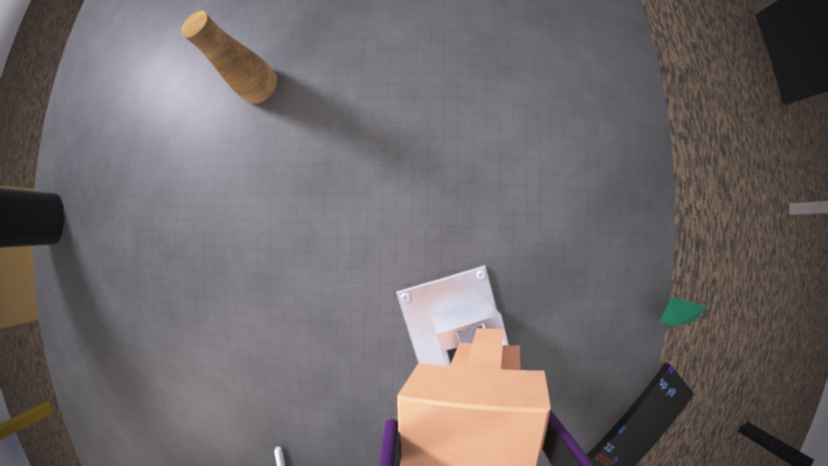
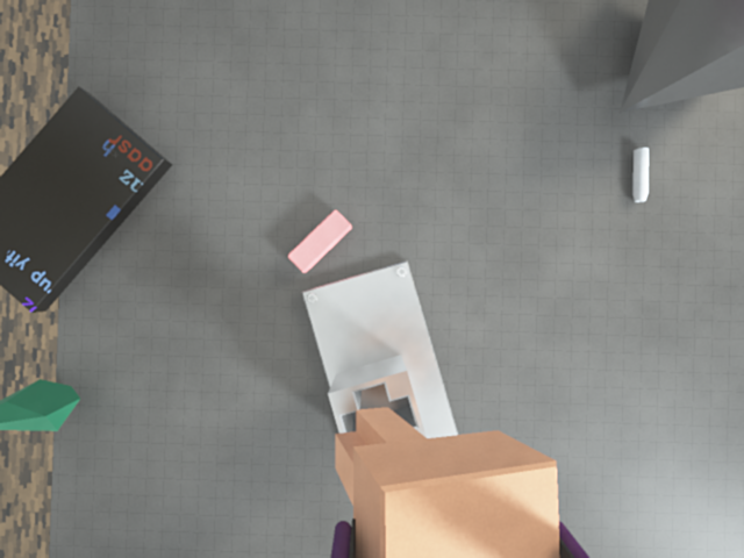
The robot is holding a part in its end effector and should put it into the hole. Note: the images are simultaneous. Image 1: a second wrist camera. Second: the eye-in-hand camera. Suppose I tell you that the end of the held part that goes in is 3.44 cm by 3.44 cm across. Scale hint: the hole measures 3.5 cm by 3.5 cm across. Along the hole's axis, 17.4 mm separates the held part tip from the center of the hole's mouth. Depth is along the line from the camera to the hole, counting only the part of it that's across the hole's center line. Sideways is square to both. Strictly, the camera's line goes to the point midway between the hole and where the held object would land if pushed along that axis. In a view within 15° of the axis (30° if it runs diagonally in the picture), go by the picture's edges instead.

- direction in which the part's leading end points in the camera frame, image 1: [0.28, -0.07, 0.96]
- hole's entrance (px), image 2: [379, 421]
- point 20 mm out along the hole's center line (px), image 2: [379, 437]
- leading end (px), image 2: [372, 446]
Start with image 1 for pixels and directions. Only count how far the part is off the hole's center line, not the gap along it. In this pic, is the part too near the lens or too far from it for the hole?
Too near
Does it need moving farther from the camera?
Yes.
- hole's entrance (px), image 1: [477, 354]
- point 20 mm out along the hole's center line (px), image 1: [483, 366]
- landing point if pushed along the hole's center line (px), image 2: [372, 432]
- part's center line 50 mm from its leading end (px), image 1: [480, 402]
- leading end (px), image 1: [488, 356]
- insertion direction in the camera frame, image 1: [0.00, -0.01, 1.00]
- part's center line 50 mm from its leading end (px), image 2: [414, 498]
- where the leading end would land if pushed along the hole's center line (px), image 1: [482, 346]
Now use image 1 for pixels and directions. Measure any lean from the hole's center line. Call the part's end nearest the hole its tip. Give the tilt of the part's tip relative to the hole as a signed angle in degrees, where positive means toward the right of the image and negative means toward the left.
+16°
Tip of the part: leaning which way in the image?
Right
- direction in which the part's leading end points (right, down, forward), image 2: [-0.28, 0.07, 0.96]
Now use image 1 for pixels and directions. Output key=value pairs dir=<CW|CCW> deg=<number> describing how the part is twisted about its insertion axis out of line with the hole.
dir=CW deg=16
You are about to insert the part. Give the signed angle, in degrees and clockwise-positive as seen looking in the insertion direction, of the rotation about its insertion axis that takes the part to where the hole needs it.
-16°
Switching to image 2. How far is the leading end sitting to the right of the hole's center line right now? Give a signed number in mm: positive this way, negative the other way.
-3.4
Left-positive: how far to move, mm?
-3.4 mm
